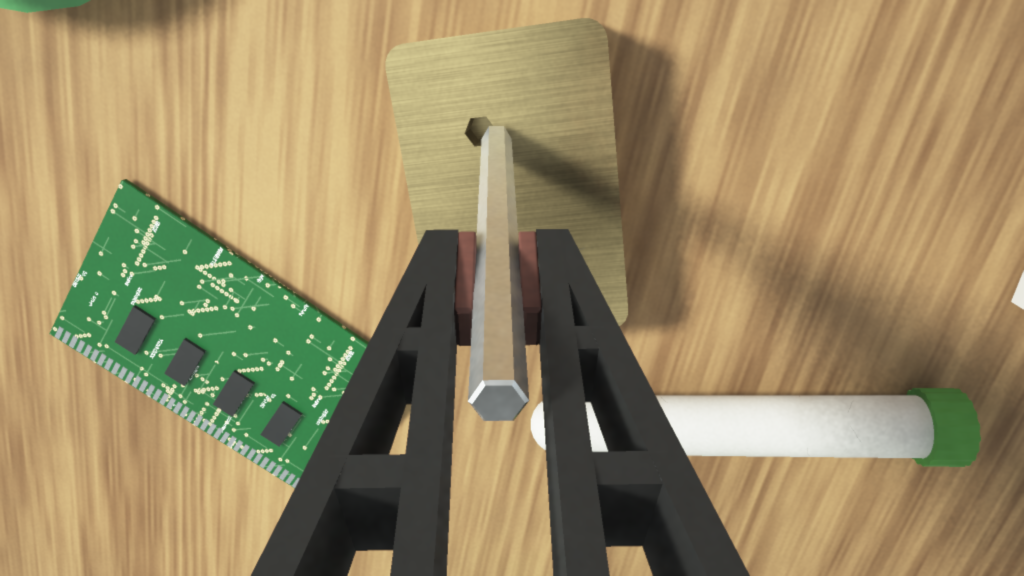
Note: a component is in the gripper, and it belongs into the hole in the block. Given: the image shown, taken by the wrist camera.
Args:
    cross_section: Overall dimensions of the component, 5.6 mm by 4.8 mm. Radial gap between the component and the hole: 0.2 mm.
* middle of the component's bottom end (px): (496, 138)
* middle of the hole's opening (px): (480, 131)
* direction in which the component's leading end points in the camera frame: [-0.02, -0.51, 0.86]
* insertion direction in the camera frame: [0.11, -0.35, 0.93]
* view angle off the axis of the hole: 12°
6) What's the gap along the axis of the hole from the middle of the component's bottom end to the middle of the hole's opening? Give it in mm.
Can't tell exactly when looking along the axis: probably 0 to 9 mm. A look from the side would help.
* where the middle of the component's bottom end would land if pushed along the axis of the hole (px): (497, 137)
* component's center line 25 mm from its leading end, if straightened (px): (475, 162)
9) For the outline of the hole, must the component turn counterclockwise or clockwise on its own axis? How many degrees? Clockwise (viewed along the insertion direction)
8° counterclockwise
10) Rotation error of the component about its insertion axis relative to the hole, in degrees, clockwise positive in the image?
+8
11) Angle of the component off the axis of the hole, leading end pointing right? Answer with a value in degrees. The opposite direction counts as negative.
-7
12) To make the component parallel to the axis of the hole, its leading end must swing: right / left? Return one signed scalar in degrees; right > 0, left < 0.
7
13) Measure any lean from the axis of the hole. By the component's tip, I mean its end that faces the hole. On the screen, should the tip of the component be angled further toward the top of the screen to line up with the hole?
No
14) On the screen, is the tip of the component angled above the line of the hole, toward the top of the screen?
Yes
